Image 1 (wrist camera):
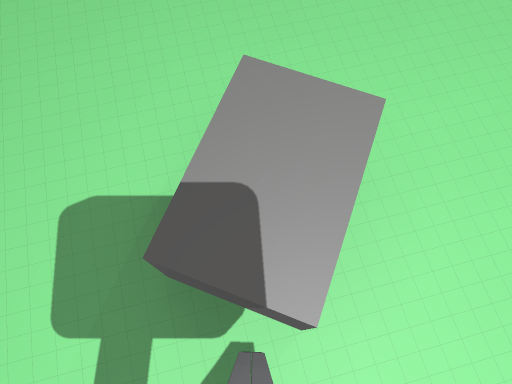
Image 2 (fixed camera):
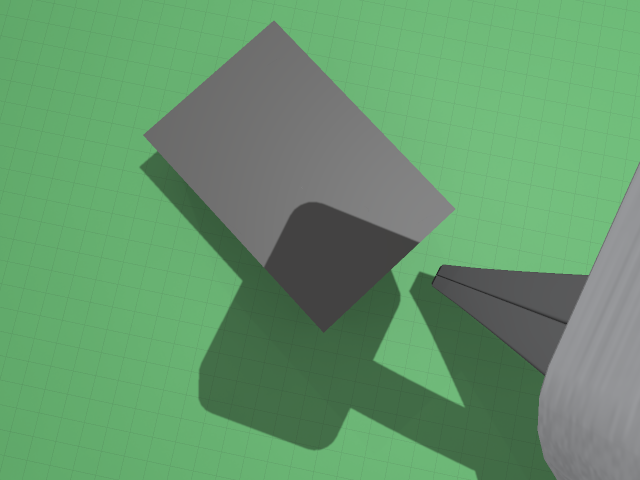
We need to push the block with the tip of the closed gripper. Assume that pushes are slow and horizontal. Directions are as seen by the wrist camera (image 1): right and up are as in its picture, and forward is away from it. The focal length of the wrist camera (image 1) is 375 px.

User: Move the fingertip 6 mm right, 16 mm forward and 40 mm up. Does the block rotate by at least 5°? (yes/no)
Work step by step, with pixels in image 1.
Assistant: The push goes from (251, 361) to (266, 238).
In image 1, it goes mostly up.
The center of mass is at (272, 191). Projected to the push's height, it's at (271, 196).
The push's line passes through the center of mass.
Pushing up, through the center of mass, slides it with almost no turn.
Answer: no
